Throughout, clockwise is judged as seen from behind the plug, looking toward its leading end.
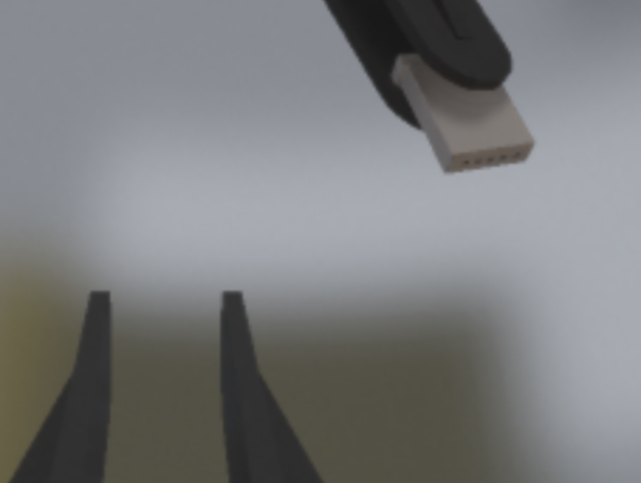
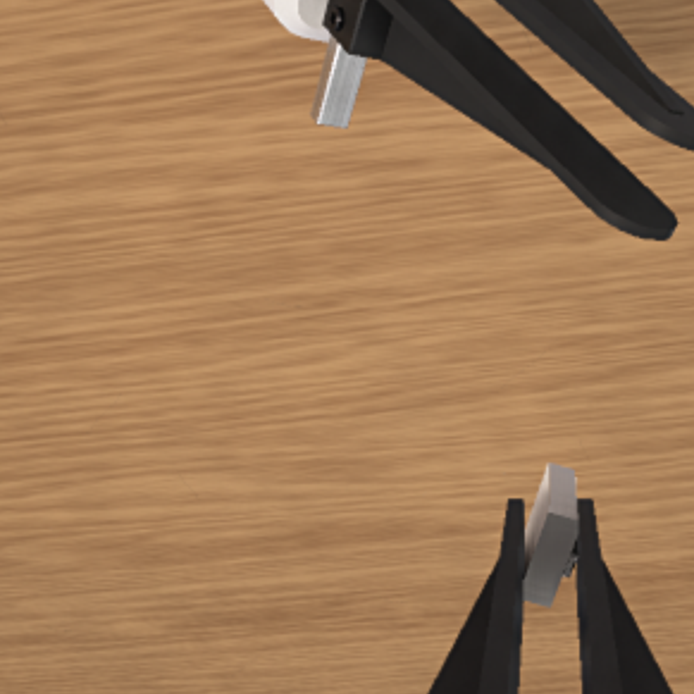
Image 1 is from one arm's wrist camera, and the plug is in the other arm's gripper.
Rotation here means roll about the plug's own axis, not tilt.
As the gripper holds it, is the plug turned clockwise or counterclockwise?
Clockwise
